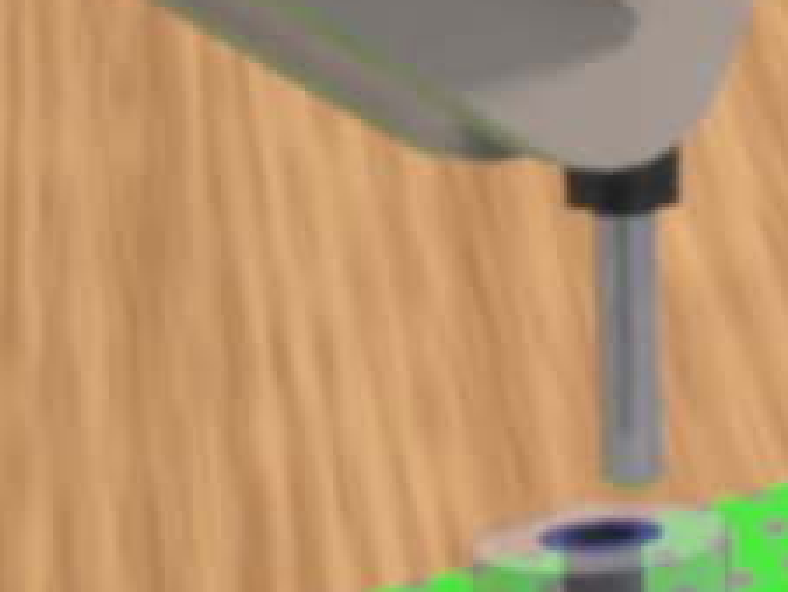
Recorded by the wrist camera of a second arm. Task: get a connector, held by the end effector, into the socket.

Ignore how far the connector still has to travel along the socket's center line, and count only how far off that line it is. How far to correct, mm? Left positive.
2.0 mm
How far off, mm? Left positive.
-2.0 mm
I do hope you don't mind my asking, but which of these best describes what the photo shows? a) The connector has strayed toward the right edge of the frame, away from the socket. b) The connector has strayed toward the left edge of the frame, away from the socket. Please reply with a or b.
a
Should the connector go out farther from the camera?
No
